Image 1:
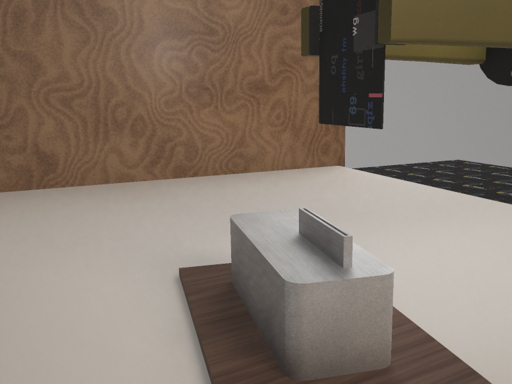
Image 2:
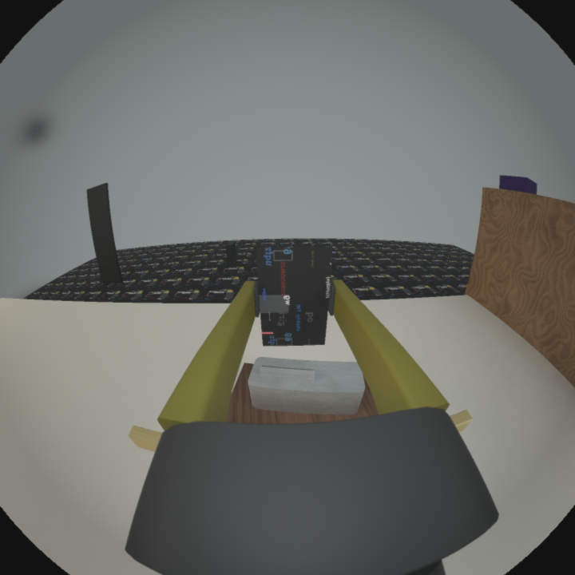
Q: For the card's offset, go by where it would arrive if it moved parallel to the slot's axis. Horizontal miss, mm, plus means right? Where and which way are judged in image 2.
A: 6.2 mm
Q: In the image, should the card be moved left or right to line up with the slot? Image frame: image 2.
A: Left
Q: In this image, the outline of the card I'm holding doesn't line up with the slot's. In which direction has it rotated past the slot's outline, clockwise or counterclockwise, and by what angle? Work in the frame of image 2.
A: Counterclockwise, 8°.
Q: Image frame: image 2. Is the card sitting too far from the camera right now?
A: No
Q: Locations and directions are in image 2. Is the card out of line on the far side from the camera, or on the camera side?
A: On the camera side, 16.1 mm.
